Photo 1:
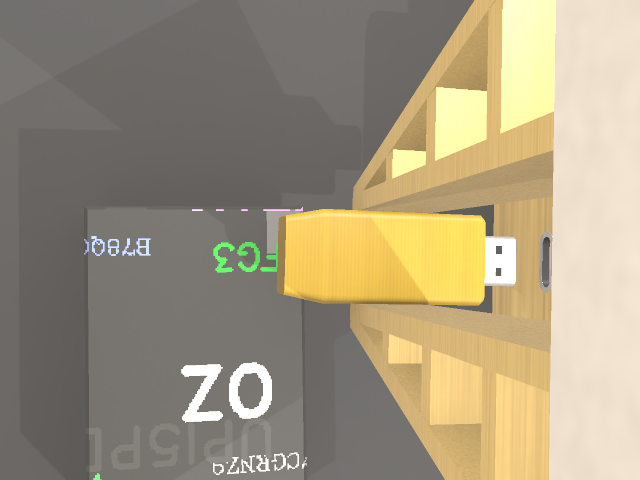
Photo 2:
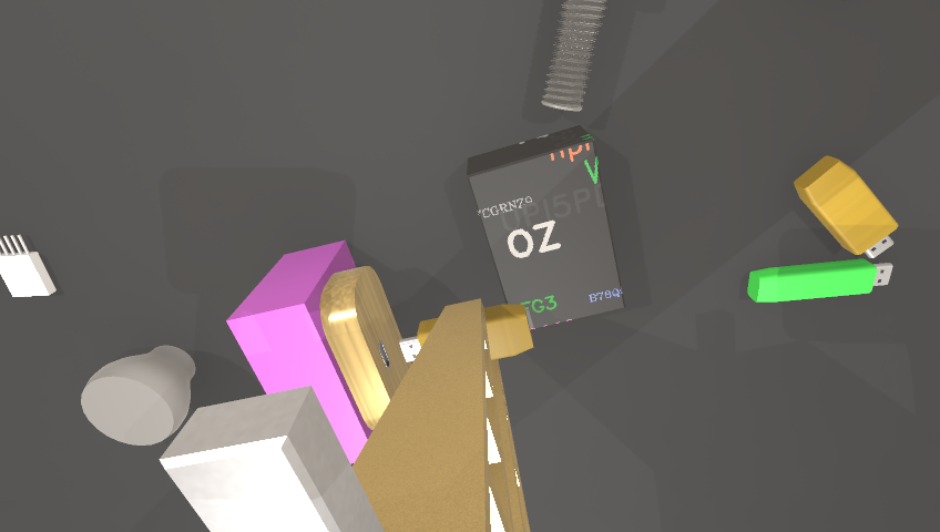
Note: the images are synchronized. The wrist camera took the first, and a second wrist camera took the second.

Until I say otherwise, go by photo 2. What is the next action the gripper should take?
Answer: It's lined up and straight, so push it straight in.

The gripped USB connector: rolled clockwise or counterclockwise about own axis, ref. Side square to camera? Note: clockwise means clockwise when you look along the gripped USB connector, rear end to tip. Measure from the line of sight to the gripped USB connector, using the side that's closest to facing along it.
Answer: counterclockwise
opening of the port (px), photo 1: (546,262)
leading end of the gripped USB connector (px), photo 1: (513,261)
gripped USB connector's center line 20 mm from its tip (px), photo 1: (400,258)
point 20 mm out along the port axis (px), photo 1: (435,259)
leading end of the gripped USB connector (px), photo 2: (403,351)
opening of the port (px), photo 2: (384,355)
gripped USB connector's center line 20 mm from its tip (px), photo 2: (465,338)
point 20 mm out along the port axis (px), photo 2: (446,342)
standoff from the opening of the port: 6.1 mm
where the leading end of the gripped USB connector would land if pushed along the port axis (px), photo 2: (384,355)
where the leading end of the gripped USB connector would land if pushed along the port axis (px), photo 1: (546,262)
